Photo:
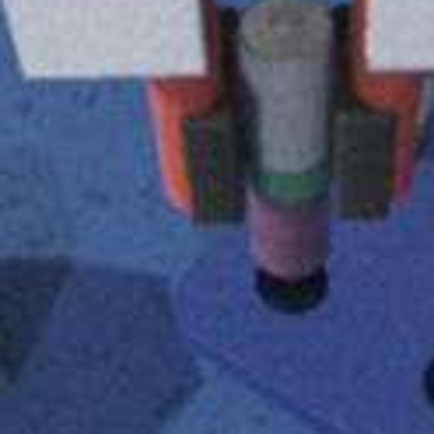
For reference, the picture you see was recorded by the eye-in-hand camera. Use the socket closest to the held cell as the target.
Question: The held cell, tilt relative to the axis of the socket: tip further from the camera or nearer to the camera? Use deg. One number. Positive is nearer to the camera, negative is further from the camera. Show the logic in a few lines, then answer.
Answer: Tip at (291, 245)
30 mm back along its center line: (287, 107)
If it were straight, that would be at (298, 148)
The difference has a component of 42.7 px further from the camera
At about 7.76 px/mm, that's 42.7 / 7.76 = 5.5 mm
Its top leans asin(5.5 / 30) = 11° that way, so its tip points nearer to the camera
Answer: 11
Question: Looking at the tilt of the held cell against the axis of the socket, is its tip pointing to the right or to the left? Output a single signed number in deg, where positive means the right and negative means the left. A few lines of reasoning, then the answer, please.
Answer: Tip at (291, 245)
30 mm back along its center line: (287, 107)
If it were straight, that would be at (298, 148)
The difference has a component of 13.7 px to the left
At about 8.71 px/mm, that's 13.7 / 8.71 = 1.6 mm
Its top leans asin(1.6 / 30) = 3° that way, so its tip points to the right
Answer: 3
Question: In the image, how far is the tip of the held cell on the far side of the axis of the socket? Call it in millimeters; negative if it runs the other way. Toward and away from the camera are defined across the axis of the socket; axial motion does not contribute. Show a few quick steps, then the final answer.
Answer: Tip at (291, 245), socket at (292, 279)
Gap along the axis ≈ 23.6 mm
Pushed straight in, it lands at (287, 303)
Its miss has a component of 24.1 px nearer to the camera
Scale that way ≈ 6.18 px/mm
Offset = 24.1 / 6.18 = 3.9 mm
Answer: -3.9
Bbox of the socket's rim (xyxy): [254, 244, 330, 315]
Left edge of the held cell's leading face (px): (254, 244)
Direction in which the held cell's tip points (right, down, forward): [-0.01, 0.58, 0.81]
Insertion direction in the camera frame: [-0.05, 0.42, 0.91]
